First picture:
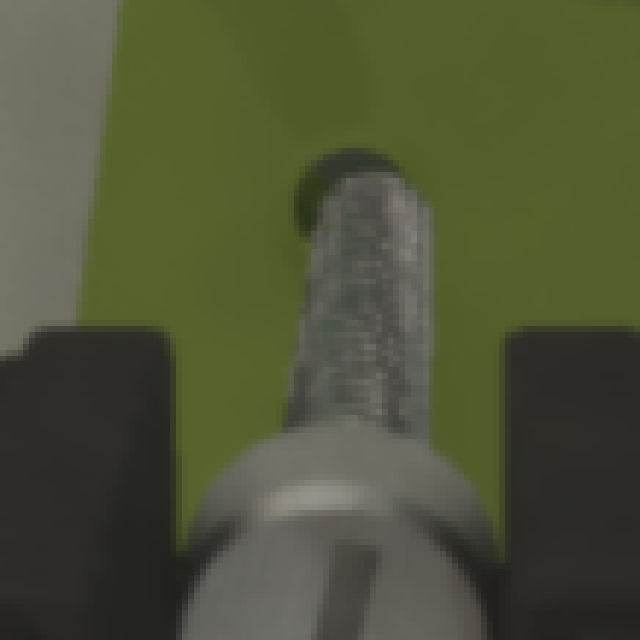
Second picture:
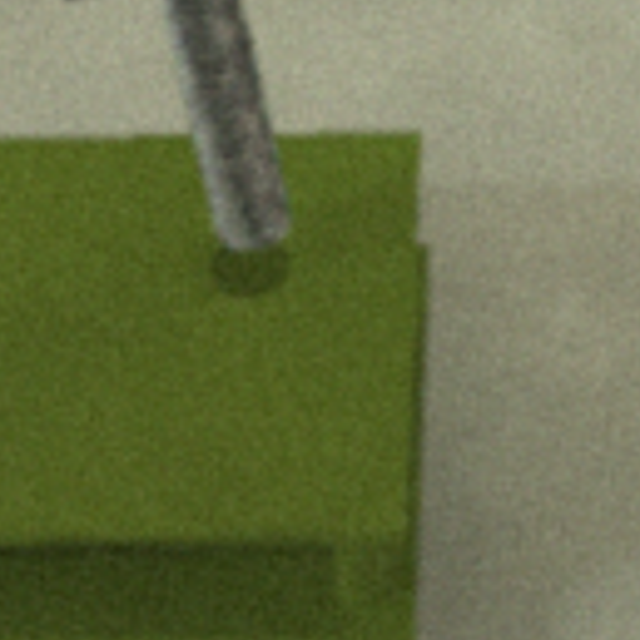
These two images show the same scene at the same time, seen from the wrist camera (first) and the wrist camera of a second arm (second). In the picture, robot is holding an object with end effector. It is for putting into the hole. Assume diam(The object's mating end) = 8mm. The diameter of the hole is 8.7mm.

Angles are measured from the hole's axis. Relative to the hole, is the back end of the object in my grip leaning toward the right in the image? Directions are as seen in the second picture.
No
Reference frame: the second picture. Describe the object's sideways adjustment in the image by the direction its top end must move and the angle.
Right, 3.3°
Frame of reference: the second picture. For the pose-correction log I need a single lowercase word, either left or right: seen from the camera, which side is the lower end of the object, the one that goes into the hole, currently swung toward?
right
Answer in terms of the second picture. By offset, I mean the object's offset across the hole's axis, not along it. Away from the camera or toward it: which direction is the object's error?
Toward the camera.
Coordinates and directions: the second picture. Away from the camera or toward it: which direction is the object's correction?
Away from the camera.
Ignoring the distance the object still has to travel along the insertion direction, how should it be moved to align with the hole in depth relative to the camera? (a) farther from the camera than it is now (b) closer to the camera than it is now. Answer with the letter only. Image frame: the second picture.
a
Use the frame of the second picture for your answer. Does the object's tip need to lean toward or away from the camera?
It needs to lean away from the camera.
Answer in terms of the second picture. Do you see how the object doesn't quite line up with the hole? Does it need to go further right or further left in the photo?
It needs to go further left.
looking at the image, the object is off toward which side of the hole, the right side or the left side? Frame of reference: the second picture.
the right side
